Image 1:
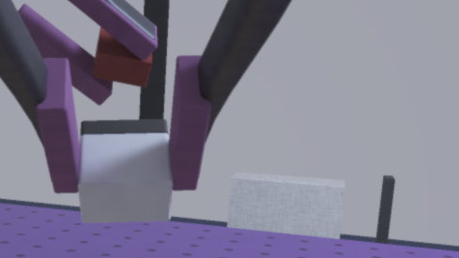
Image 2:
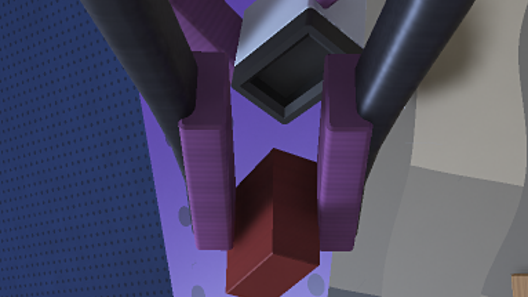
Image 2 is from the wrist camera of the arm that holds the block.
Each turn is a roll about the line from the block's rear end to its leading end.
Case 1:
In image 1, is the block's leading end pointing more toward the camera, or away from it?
toward
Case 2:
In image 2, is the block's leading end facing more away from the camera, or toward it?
away
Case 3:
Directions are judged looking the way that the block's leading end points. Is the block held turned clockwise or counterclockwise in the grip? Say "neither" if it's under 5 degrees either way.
clockwise
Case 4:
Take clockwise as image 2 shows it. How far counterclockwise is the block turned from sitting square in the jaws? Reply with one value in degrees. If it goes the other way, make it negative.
-29
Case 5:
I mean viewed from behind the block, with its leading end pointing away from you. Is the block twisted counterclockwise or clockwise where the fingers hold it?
clockwise
